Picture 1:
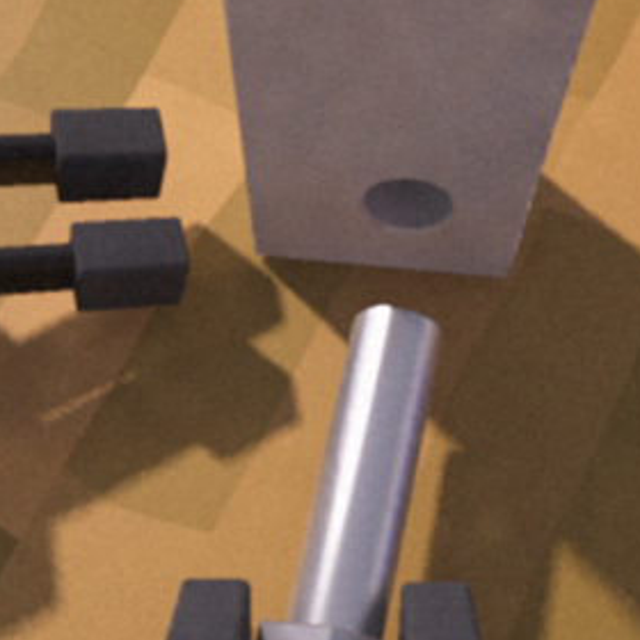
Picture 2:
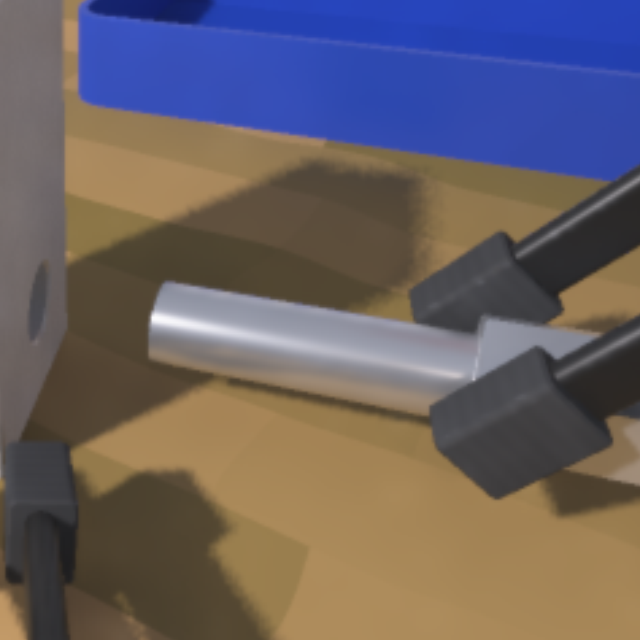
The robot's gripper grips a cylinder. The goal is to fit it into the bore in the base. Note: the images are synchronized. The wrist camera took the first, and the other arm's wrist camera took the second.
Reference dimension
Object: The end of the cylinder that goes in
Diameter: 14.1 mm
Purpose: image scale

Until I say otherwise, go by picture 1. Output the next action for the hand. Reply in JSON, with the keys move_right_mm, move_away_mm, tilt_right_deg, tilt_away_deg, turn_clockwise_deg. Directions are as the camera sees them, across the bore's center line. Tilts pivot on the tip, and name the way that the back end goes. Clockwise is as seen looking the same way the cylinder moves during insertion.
{"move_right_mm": -0.2, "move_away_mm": -0.7, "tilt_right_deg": 6, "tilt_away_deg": 1, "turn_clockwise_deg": 0}
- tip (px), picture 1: x=398, y=331
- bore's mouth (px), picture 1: x=407, y=207
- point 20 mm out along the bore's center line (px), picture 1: x=397, y=320
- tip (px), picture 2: x=160, y=321
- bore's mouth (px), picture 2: x=40, y=302
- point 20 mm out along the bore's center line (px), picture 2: x=151, y=317
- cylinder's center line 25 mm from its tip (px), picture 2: x=307, y=348
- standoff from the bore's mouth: 22 mm
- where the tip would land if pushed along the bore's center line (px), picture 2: x=40, y=305
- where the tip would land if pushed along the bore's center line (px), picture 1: x=408, y=210
